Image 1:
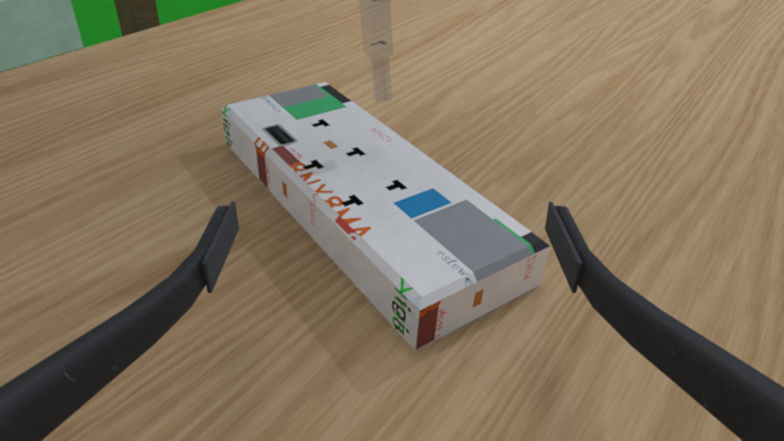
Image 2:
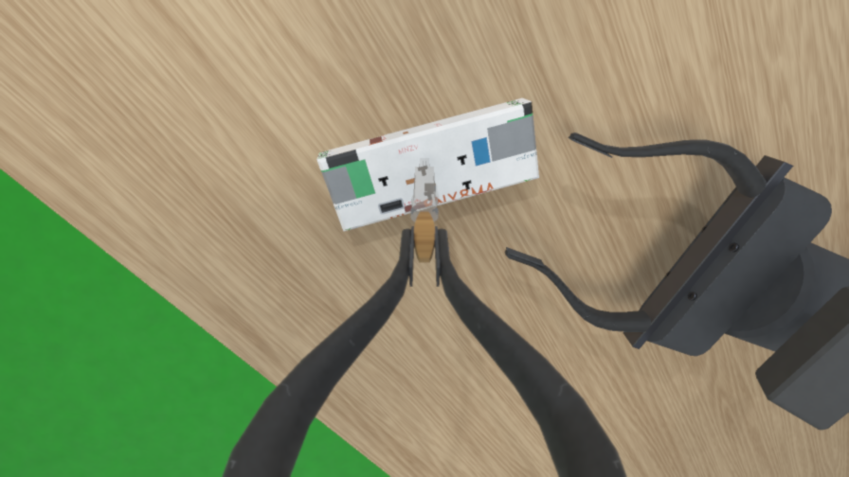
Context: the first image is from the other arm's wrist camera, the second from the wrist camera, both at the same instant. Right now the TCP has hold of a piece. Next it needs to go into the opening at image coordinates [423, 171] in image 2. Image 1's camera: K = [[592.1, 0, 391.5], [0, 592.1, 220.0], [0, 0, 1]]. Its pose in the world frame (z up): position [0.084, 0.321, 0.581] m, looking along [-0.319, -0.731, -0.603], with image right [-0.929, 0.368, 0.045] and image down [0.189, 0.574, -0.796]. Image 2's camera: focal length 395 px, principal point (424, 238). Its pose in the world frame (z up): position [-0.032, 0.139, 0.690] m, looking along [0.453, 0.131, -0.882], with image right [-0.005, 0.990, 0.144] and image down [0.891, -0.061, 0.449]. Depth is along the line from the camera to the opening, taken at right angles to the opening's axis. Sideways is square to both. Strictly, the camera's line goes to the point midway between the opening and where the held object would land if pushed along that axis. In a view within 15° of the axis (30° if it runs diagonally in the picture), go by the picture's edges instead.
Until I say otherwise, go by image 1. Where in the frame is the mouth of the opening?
(354, 152)
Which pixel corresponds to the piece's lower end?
(381, 100)
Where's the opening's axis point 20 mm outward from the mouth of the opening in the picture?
(354, 93)
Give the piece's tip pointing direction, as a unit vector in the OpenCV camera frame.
[0.07, 0.86, 0.51]
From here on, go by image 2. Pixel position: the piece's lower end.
(424, 162)
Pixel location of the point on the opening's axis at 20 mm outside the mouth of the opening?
(429, 183)
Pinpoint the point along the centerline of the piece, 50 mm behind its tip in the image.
(424, 206)
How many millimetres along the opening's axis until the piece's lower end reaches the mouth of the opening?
15.9 mm
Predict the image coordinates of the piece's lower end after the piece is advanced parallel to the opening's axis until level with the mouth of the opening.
(420, 154)
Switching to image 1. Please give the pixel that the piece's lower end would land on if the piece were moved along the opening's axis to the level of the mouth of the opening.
(380, 145)
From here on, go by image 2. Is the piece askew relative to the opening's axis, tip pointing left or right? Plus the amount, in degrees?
Right, 9 deg
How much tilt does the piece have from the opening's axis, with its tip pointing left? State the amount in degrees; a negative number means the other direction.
-9
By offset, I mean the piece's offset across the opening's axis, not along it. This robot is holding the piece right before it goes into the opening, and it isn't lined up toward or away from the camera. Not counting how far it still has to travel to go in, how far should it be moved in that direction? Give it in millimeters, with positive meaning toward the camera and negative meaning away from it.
-9.1 mm
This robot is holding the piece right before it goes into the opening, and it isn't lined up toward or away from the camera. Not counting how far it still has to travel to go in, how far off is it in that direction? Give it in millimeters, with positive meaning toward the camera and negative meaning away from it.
+9.1 mm
